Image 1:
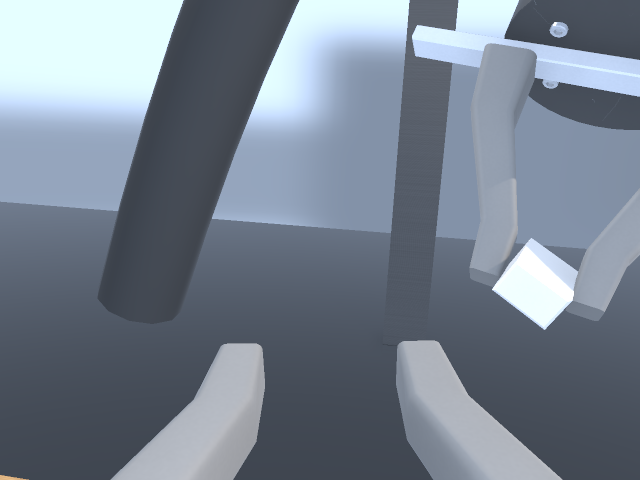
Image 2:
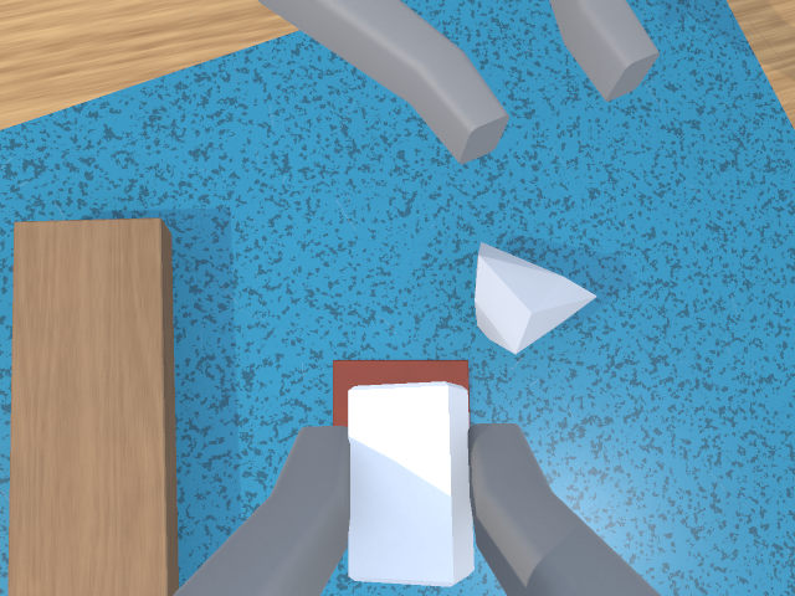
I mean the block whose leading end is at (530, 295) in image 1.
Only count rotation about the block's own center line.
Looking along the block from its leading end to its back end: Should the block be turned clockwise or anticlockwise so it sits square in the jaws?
Anticlockwise
